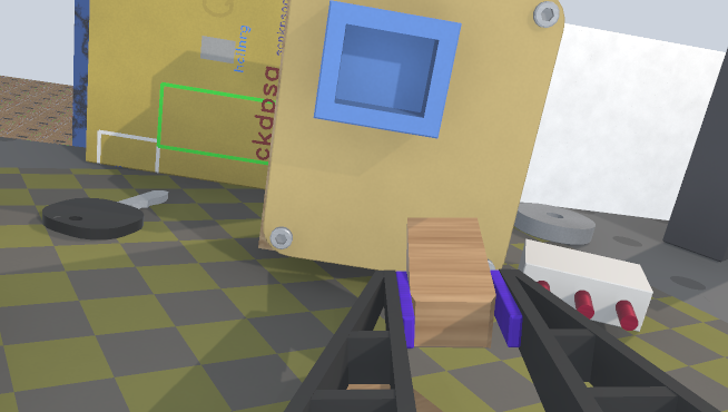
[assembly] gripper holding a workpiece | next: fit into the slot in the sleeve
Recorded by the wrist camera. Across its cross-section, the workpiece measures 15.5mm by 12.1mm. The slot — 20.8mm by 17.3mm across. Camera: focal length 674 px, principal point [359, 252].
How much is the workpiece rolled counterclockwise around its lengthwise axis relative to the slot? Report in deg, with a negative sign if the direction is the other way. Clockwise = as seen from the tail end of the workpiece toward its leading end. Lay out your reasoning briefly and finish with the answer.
Across its leading end, its midline runs from [410, 239] to [470, 239]
Matched to the slot, that would run from [411, 234] to [469, 244]
So it's rolled about 10° counterclockwise
=> +10
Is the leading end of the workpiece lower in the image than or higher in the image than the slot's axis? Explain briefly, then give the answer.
Leading end at [440, 239], slot at [385, 72]
Gap along the axis ≈ 10.2 mm
Pushed straight in, it lands at [436, 225]
Its miss has a component of 153.7 px down in the image
Scale that way ≈ 4.25 px/mm
Offset = 153.7 / 4.25 = 36.2 mm
=> Lower
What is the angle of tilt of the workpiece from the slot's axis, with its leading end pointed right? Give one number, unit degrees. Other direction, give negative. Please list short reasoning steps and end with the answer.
Leading end at [440, 239]
30 mm back along its center line: [450, 314]
If it were straight, that would be at [458, 291]
The difference has a component of 6.9 px left
At about 5.31 px/mm, that's 6.9 / 5.31 = 1.3 mm
Its tail end leans asin(1.3 / 30) = 2° that way, so its leading end points right
=> +2
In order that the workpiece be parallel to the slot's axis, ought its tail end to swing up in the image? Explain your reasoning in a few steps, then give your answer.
Leading end at [440, 239]
30 mm back along its center line: [450, 314]
If it were straight, that would be at [458, 291]
The difference has a component of 23.0 px down in the image
At about 4.86 px/mm, that's 23.0 / 4.86 = 4.7 mm
Its tail end leans asin(4.7 / 30) = 9° that way, so its leading end points up in the image
=> Yes
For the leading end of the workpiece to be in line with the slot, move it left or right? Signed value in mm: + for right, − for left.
-12.7
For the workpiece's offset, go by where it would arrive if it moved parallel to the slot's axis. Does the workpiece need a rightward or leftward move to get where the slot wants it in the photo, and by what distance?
Leftward, 12.7 mm
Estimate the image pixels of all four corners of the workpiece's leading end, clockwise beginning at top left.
[411, 219], [472, 219], [469, 258], [410, 258]
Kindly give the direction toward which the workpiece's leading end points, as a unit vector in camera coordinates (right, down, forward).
[0.04, -0.49, 0.87]
